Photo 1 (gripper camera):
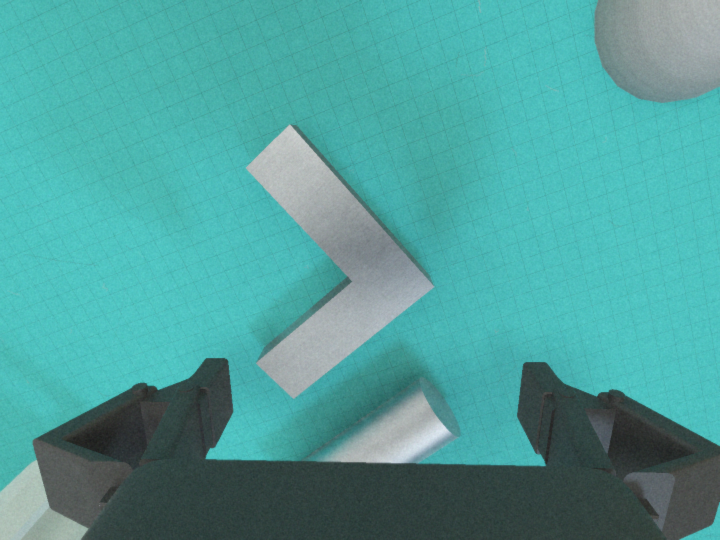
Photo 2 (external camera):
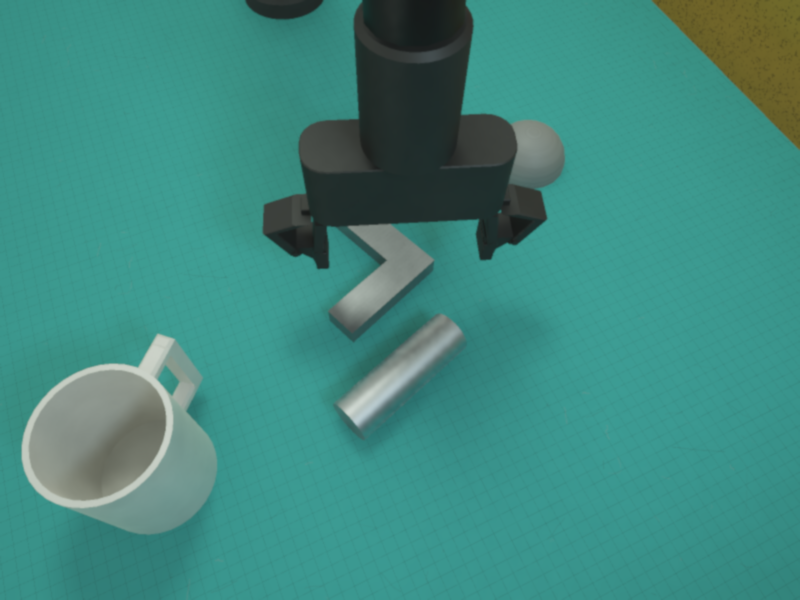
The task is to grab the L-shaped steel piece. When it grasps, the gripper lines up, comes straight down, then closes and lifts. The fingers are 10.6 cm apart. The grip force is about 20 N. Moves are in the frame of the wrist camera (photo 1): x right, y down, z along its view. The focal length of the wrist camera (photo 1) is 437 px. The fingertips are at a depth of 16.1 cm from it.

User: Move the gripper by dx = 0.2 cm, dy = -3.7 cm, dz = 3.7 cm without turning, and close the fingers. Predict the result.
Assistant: The fingers miss it, and close on air.

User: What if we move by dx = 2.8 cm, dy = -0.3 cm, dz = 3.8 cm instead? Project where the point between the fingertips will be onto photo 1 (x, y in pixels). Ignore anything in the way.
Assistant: [432, 359]

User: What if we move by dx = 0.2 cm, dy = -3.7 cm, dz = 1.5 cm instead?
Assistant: [378, 286]

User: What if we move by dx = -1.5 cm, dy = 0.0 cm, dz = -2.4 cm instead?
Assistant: [329, 409]
